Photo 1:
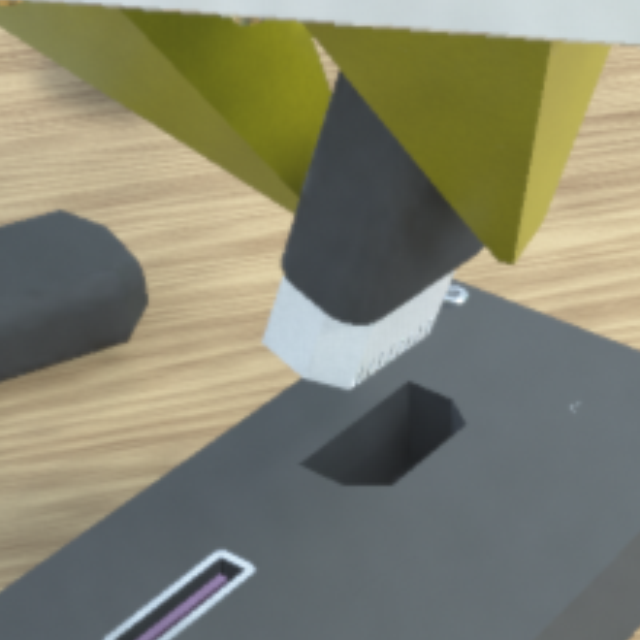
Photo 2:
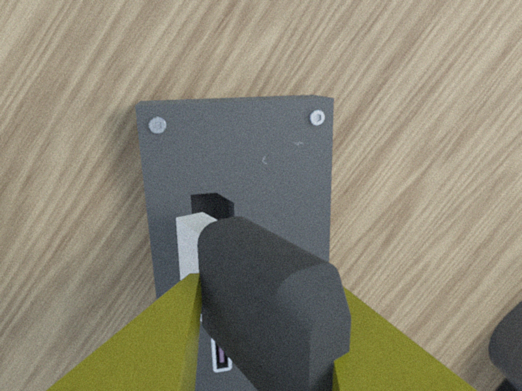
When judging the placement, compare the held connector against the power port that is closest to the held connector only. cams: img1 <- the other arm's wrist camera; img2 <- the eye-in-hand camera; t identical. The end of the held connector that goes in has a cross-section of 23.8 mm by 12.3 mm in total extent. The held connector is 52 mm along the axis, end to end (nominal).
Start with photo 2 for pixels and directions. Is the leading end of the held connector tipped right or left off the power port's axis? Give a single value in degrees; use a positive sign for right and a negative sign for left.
-21
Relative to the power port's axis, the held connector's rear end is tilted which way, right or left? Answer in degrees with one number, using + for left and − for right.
-21
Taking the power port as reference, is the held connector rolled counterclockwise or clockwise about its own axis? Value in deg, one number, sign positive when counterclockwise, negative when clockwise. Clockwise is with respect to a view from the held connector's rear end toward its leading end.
-1
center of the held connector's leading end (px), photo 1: (355, 333)
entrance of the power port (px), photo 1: (392, 437)
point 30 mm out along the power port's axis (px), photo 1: (386, 246)
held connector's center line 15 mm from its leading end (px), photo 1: (385, 254)
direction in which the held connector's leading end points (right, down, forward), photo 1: [-0.30, 0.58, 0.76]
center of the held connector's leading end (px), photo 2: (200, 254)
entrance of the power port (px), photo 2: (214, 230)
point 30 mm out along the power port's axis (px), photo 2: (226, 275)
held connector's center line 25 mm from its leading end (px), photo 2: (247, 292)
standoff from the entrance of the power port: 15.2 mm
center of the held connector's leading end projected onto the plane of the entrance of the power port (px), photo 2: (196, 233)
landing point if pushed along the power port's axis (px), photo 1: (359, 425)
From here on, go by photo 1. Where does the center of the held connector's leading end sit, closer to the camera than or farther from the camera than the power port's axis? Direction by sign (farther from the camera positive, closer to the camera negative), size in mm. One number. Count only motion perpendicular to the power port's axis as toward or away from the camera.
+3.1
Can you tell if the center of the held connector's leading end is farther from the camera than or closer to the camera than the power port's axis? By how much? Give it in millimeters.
3.1 mm farther
